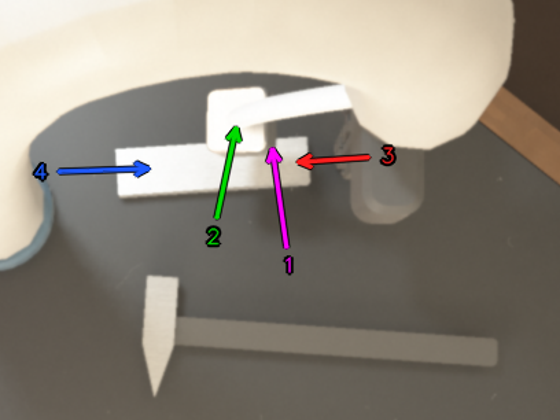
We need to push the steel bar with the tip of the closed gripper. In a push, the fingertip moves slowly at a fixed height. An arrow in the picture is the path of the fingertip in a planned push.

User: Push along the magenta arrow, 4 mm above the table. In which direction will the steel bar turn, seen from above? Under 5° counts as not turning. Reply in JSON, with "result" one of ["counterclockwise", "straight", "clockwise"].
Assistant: {"result": "counterclockwise"}

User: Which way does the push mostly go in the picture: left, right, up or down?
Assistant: up
